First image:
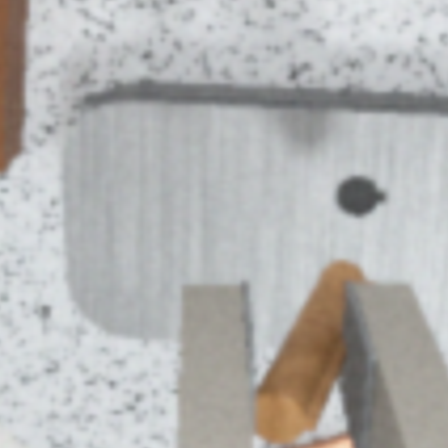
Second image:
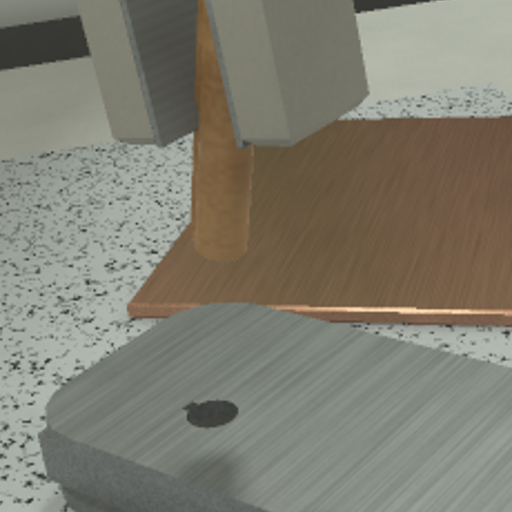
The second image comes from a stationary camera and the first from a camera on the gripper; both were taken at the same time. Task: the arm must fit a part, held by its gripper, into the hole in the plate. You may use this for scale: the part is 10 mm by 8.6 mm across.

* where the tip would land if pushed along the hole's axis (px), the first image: x=341, y=217
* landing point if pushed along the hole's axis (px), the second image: x=243, y=404

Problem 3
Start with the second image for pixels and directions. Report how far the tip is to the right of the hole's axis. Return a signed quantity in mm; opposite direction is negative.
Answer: 6

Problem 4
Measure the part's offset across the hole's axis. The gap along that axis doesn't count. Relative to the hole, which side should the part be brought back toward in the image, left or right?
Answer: Left
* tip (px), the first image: x=343, y=281
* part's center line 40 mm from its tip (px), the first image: x=286, y=397
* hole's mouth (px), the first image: x=357, y=196
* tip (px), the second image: x=220, y=249
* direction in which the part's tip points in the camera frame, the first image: [0.31, -0.30, 0.90]
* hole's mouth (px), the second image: x=212, y=413
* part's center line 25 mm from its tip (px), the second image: x=228, y=110
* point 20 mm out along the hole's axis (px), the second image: x=196, y=313

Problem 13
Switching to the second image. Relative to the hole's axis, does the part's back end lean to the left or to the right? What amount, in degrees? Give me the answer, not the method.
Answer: right, 9 deg
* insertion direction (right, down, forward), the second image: [0.10, 0.87, 0.49]
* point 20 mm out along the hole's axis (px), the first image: x=360, y=234

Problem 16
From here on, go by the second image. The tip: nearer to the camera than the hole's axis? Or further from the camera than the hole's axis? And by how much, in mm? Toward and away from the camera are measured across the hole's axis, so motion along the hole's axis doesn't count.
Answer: further, 1 mm

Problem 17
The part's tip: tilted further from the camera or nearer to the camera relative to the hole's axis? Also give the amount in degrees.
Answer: further, 9 deg

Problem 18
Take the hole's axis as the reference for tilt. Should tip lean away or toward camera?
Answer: toward

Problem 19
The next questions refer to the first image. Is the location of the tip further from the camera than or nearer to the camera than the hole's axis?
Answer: further

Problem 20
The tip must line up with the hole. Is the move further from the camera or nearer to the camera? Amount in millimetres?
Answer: nearer, 4 mm
